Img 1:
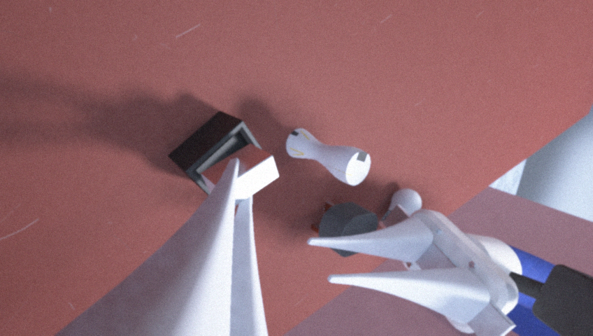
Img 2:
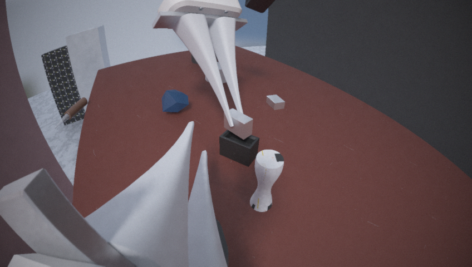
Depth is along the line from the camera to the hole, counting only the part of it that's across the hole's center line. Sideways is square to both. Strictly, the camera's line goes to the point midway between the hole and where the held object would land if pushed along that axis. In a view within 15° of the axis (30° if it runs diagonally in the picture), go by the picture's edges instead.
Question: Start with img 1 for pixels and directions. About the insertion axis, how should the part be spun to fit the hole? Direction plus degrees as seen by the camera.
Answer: CCW 14°

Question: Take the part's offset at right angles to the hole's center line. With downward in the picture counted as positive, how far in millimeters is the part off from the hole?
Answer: +2.4 mm

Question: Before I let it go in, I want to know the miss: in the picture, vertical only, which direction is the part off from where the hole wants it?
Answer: Down
